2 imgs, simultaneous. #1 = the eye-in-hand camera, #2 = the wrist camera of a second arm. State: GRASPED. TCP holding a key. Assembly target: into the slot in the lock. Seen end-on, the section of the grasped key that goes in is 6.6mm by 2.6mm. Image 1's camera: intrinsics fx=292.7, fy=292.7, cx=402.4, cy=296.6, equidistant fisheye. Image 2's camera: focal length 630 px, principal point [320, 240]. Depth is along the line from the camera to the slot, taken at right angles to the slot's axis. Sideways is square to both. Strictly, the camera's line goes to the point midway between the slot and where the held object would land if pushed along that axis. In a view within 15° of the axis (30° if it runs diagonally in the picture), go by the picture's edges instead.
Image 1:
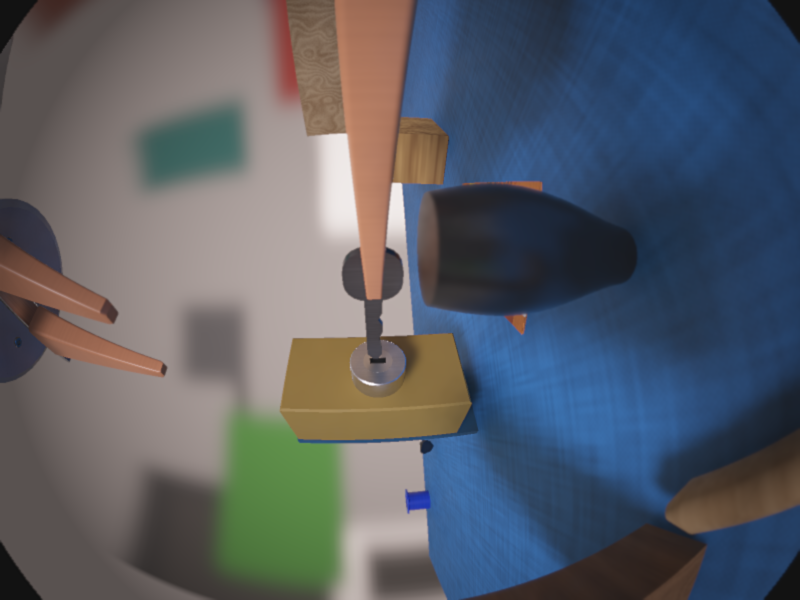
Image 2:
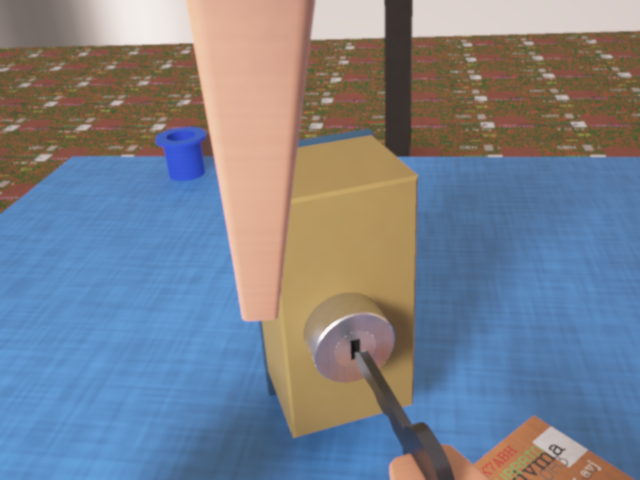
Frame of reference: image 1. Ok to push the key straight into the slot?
Not yet. Move the key 0.08 cm right. Then guide it straight in.
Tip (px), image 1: [375, 356]
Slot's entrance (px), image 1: [377, 360]
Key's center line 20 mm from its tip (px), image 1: [374, 324]
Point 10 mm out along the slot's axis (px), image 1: [377, 346]
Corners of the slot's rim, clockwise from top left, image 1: [369, 358], [385, 357], [386, 363], [369, 363]
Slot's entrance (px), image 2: [355, 349]
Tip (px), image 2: [359, 354]
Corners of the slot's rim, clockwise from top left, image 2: [350, 340], [360, 338], [360, 357], [350, 360]
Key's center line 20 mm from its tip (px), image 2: [387, 402]
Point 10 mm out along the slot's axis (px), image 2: [368, 371]
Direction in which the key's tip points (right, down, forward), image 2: [-0.30, -0.46, 0.84]
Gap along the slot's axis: 0.34 cm
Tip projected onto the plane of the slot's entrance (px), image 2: [355, 347]
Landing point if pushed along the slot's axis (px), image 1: [375, 360]
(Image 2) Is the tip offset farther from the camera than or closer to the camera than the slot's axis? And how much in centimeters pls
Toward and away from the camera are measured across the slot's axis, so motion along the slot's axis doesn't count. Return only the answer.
0.08 cm closer
